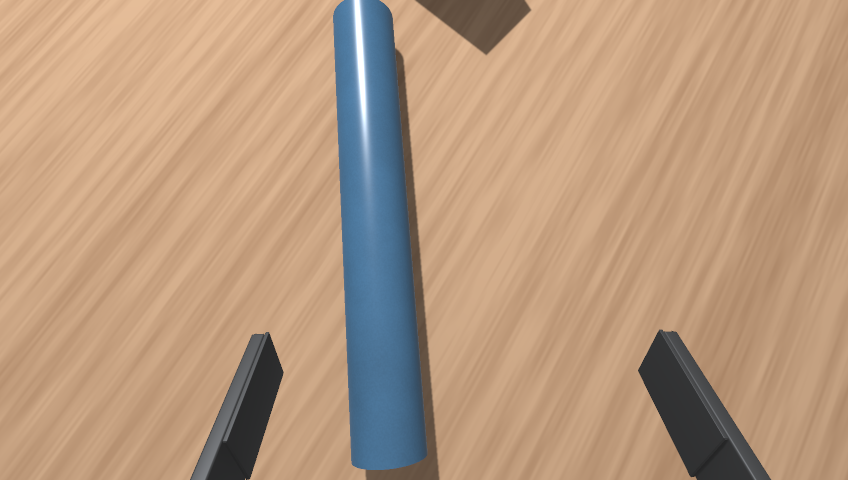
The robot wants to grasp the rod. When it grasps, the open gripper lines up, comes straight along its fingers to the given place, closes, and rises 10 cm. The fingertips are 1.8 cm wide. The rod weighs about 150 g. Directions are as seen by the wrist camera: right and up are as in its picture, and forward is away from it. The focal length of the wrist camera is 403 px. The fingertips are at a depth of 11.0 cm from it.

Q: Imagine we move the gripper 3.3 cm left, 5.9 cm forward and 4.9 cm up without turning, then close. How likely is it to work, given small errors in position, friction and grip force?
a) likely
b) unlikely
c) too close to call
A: b

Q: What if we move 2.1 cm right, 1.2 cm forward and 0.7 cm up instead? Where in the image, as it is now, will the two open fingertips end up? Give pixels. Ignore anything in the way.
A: (361, 320) and (695, 318)
